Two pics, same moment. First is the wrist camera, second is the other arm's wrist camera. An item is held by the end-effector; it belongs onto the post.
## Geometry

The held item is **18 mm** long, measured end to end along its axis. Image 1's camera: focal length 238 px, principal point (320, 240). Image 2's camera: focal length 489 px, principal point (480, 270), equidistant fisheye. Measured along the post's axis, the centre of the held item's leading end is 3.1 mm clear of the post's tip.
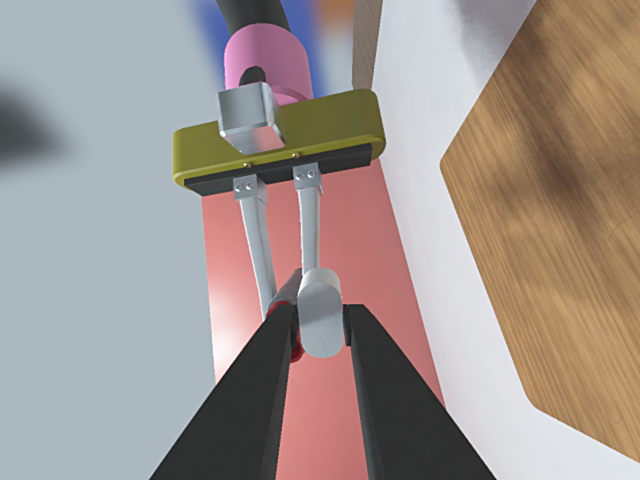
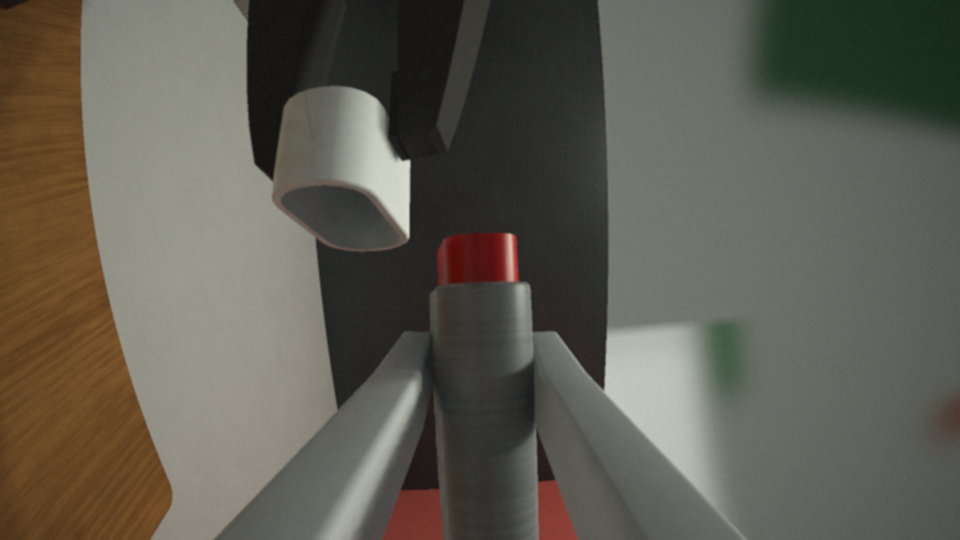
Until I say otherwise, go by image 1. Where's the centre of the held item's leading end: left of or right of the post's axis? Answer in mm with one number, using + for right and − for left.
13.3
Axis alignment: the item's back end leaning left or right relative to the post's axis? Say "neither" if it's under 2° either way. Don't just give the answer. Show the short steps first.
Leading end at (322, 301)
10 mm back along its center line: (321, 312)
If it were straight, that would be at (320, 308)
The difference has a component of 1.5 px right
At about 2.15 px/mm, that's 1.5 / 2.15 = 0.7 mm
Its back end leans asin(0.7 / 10) = 4° that way, so its leading end points left
Final answer: Right
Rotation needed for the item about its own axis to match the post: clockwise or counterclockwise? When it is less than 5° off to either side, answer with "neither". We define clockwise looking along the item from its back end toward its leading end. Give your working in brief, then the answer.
Across its leading end, its midline runs from (303, 302) to (340, 300)
Matched to the post, that would run from (304, 306) to (339, 296)
So it's rolled about 15° clockwise
Final answer: Counterclockwise
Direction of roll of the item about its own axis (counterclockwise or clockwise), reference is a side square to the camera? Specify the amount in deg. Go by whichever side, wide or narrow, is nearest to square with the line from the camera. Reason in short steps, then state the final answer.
Across its leading end, its midline runs from (303, 302) to (340, 300)
Square to the camera, that would run from (303, 300) to (340, 302)
So it's rolled about 7° counterclockwise
Final answer: 7° counterclockwise
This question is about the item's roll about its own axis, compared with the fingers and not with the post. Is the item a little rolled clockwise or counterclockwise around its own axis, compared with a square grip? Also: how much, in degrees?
3° counterclockwise
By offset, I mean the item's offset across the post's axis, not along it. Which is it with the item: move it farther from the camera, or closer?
Move it farther from the camera, 25.3 mm.
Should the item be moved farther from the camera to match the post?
Yes
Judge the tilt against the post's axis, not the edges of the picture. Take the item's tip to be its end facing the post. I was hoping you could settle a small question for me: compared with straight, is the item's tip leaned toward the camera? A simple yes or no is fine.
Yes
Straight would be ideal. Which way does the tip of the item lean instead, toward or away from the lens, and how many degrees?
Toward the lens, 9°
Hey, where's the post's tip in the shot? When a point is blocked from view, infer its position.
(284, 335)
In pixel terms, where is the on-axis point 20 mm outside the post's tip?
(274, 356)
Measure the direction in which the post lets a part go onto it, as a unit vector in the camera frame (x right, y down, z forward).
[0.06, -0.08, 0.99]
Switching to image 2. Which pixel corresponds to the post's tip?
(473, 245)
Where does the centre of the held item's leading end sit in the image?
(346, 222)
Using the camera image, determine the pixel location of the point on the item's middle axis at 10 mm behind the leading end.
(348, 174)
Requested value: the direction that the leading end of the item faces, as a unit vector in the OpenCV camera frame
[0.04, 0.97, -0.26]
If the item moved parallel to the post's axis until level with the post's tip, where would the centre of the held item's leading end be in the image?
(346, 239)
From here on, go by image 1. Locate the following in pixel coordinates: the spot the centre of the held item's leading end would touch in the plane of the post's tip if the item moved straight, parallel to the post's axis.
(322, 299)
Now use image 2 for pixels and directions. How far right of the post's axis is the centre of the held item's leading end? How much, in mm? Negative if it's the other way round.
-25.3
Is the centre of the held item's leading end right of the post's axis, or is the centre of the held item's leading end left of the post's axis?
Left
